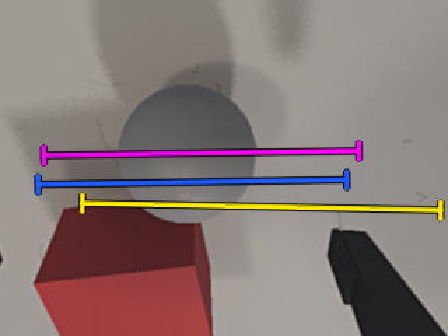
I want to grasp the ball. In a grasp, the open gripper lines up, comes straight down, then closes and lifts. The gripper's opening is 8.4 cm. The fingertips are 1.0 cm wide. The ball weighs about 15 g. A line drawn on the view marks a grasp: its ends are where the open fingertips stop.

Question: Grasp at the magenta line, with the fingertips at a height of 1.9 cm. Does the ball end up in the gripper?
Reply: Yes.
